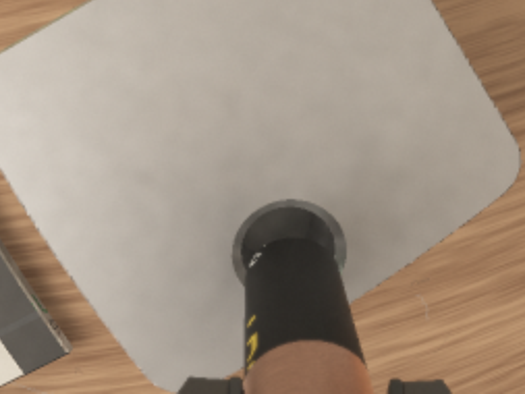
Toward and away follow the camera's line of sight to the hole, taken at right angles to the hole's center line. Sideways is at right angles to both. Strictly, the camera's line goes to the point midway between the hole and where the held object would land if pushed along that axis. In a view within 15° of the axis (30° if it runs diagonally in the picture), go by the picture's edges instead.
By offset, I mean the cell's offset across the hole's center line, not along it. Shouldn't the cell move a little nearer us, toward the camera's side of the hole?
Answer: Yes

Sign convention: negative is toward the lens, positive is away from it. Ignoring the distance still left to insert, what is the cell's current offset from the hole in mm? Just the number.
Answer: 4

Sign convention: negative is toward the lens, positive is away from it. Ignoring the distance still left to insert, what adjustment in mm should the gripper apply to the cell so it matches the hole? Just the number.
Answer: -4

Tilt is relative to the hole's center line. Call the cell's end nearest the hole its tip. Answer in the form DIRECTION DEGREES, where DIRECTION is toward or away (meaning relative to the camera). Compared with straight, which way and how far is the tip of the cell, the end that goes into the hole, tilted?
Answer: toward 5

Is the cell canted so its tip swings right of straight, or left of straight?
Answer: Right
